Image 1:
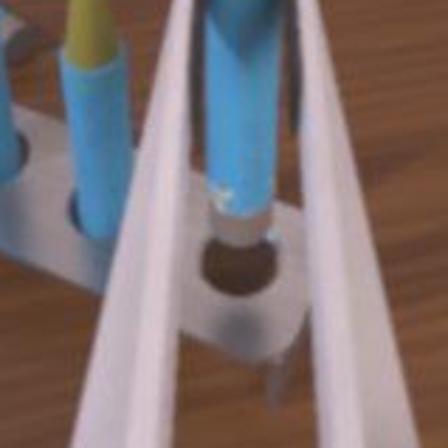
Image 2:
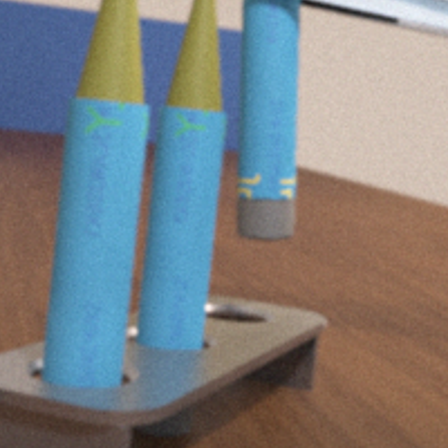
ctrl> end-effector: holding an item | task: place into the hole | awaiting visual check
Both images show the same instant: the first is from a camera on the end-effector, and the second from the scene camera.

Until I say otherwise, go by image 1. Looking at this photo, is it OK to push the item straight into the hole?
Not yet. Swing the item's rear end 4° toward the camera, pivoting on its bottom. Move the item 6.4 mm away from the camera. Then guide it straight in.
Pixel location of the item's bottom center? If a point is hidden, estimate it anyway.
(240, 221)
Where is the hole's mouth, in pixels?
(239, 256)
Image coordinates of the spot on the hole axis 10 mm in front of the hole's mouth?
(239, 230)
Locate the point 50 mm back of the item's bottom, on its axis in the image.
(243, 52)
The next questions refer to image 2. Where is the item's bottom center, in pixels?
(264, 237)
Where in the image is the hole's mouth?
(233, 313)
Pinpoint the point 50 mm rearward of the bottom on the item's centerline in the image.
(270, 54)
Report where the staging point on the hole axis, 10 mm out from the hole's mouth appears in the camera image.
(237, 277)
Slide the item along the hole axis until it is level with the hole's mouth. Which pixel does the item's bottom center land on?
(256, 315)
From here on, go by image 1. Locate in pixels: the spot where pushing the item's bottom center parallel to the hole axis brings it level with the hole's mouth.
(239, 279)
